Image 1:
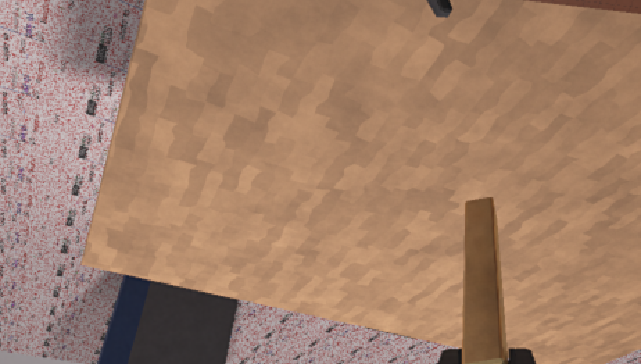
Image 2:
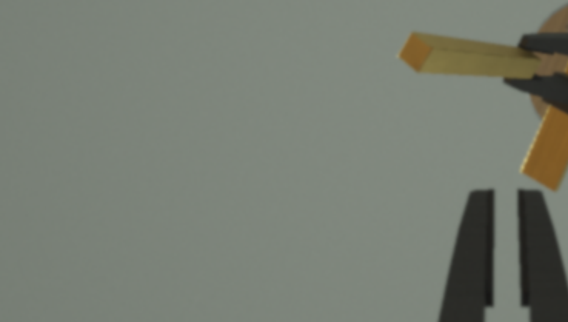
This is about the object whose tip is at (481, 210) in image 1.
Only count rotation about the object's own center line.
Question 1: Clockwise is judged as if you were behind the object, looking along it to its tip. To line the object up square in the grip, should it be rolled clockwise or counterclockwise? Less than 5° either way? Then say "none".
clockwise
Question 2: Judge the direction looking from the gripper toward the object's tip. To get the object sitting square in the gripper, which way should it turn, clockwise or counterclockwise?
clockwise
